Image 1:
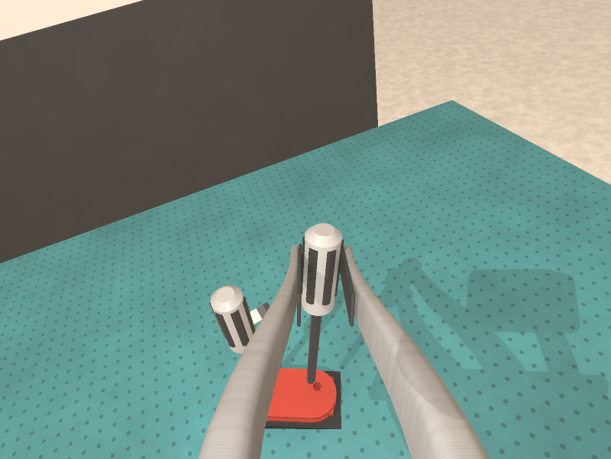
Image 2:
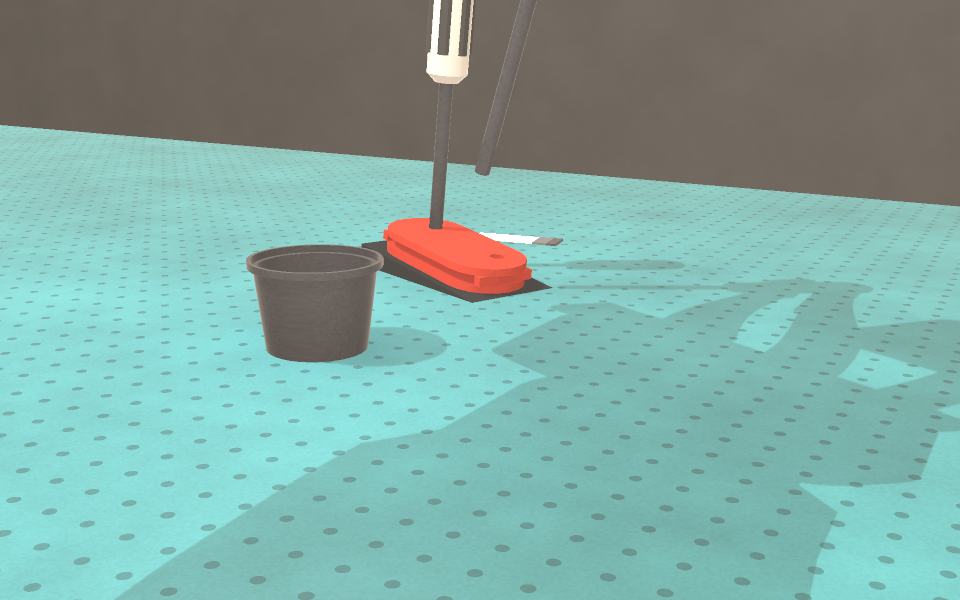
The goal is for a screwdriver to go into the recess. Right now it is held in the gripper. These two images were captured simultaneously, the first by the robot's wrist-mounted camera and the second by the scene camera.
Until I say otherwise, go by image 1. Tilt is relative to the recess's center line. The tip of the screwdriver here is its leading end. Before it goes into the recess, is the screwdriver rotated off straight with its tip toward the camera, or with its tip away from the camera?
It's rotated with its tip toward the camera.
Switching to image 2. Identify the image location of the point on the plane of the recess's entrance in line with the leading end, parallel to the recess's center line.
[474, 257]
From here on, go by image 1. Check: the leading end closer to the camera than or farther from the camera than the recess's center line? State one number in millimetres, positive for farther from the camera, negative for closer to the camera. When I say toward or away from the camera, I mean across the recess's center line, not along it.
-8
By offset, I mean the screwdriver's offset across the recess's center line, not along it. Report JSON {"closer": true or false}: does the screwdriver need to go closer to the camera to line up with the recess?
{"closer": false}
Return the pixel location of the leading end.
[310, 380]
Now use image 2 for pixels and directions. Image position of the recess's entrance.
[497, 256]
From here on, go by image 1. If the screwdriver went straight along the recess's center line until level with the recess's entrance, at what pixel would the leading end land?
[313, 400]
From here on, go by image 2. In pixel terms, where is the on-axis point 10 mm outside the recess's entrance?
[499, 228]
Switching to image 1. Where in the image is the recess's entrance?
[317, 386]
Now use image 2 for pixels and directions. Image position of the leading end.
[481, 173]
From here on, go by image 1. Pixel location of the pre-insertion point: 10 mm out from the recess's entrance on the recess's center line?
[316, 379]
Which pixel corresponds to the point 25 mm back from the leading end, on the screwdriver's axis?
[313, 353]
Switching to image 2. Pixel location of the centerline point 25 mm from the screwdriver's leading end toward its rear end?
[501, 99]
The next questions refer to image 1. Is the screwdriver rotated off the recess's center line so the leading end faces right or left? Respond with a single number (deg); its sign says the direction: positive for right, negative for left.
-7
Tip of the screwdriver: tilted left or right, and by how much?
Left by 7°
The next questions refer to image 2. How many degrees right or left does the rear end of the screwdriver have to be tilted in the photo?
10° left.
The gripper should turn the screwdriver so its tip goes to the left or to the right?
So the tip goes to the right.
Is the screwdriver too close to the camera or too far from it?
Too close
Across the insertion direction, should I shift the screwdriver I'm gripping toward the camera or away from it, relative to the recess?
I should shift it away from the camera.
